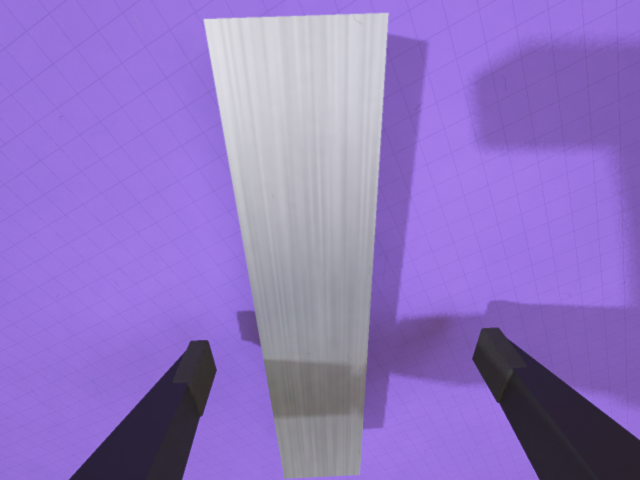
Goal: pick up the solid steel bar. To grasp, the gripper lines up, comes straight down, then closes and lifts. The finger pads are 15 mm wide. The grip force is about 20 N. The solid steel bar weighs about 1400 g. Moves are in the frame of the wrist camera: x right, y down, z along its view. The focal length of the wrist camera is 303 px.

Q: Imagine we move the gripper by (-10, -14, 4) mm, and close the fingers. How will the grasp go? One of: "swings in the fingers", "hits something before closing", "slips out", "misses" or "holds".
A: holds
